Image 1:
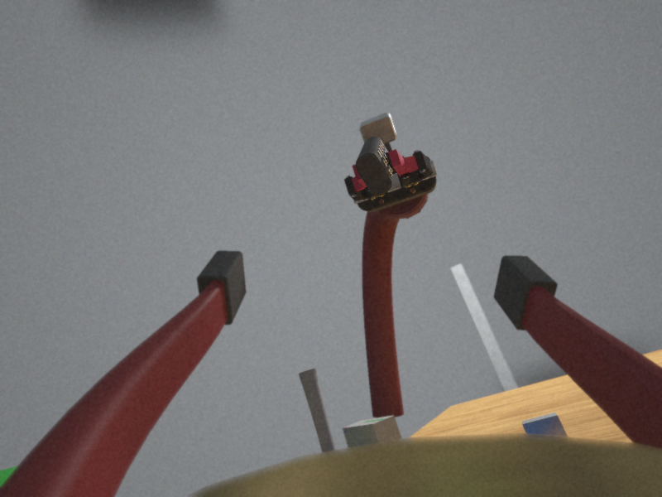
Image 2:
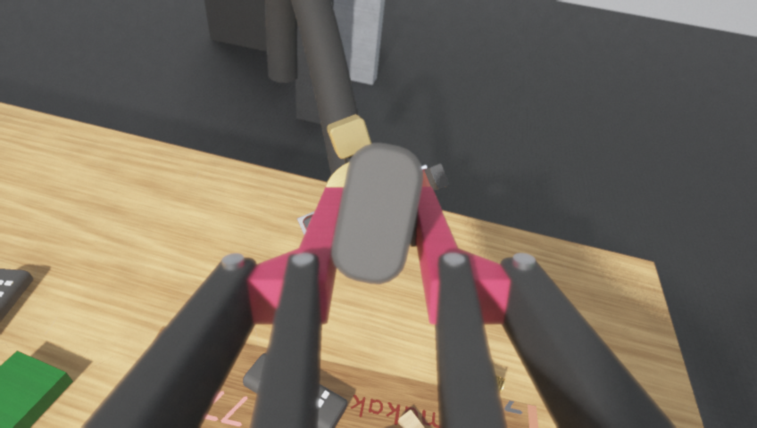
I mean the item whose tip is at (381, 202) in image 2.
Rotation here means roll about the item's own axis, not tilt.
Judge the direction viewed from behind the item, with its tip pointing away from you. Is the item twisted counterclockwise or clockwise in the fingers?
clockwise

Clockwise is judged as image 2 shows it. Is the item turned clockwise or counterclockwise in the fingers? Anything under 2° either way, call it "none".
clockwise
